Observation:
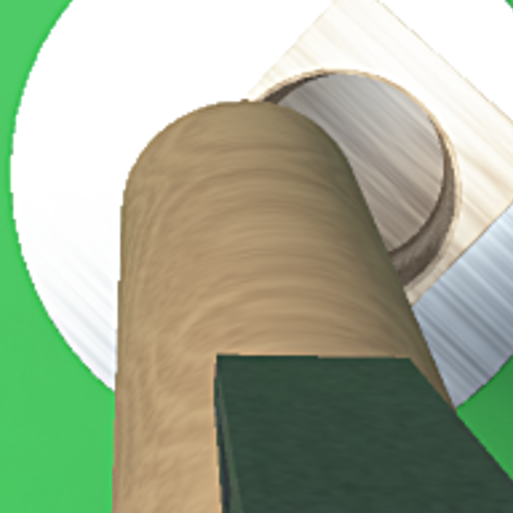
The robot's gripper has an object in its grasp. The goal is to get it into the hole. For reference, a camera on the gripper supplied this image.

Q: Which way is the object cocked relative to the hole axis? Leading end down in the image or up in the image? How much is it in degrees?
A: up, 17 degrees

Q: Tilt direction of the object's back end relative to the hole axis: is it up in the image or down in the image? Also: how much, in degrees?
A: down, 17 degrees

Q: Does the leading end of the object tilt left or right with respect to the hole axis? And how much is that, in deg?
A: left, 10 degrees

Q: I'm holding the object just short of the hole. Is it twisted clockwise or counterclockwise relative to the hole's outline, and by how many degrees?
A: Counterclockwise, 40 degrees.

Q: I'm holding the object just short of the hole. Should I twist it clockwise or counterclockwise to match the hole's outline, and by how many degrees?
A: Clockwise, 40 degrees.

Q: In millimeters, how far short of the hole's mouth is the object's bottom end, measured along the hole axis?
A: Can't tell exactly from nearly end-on: about 0 to 18 mm. A side view would help.
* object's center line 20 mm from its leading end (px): (252, 276)
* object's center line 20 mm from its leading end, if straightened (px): (222, 229)

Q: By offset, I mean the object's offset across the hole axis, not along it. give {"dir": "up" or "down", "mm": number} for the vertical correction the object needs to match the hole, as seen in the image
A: {"dir": "up", "mm": 2.1}

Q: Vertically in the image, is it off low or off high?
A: Low
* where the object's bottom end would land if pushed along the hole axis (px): (251, 202)
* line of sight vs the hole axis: 5 degrees
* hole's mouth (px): (336, 190)
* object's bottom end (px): (240, 213)
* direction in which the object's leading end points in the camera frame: [0.00, -0.30, 0.96]
